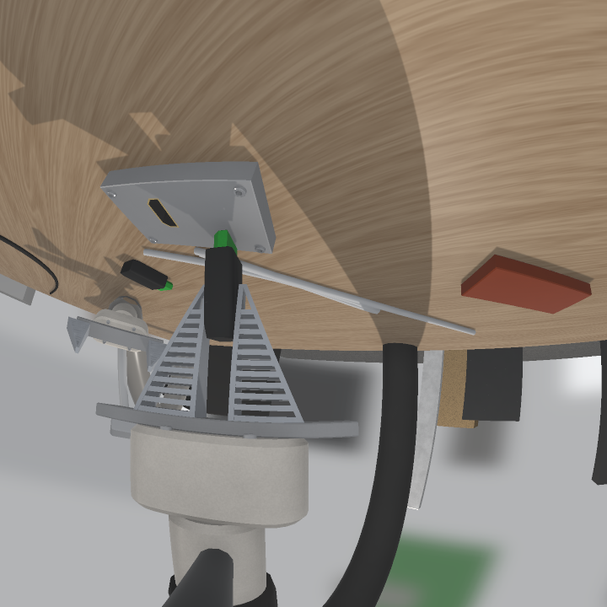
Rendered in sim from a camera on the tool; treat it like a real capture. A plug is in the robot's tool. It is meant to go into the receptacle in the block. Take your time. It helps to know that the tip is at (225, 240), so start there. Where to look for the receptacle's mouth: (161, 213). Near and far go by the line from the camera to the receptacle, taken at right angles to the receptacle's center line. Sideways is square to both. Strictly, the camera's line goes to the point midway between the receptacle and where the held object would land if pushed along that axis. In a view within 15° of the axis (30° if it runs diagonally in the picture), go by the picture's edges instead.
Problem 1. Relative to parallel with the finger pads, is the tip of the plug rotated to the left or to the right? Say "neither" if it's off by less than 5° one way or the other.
neither

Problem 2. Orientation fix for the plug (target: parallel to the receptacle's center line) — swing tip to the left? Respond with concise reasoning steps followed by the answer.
Tip at (225, 240)
30 mm back along its center line: (224, 297)
If it were straight, that would be at (208, 295)
The difference has a component of 15.8 px to the right
At about 2.06 px/mm, that's 15.8 / 2.06 = 7.7 mm
Its rear end leans asin(7.7 / 30) = 15° that way, so its tip points to the left
Final answer: no

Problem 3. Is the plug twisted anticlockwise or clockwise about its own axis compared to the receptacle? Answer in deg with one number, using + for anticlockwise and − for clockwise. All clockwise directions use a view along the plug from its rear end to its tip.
-4

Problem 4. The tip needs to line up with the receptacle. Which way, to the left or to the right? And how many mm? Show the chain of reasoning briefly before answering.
Tip at (225, 240), receptacle at (161, 213)
Gap along the axis ≈ 3.2 mm
Pushed straight in, it lands at (227, 235)
Its miss has a component of 69.1 px to the right
Scale that way ≈ 1.92 px/mm
Offset = 69.1 / 1.92 = 36.0 mm
Final answer: left, 36.0 mm

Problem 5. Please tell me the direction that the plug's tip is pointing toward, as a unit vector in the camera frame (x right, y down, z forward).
[-0.06, -0.98, 0.20]
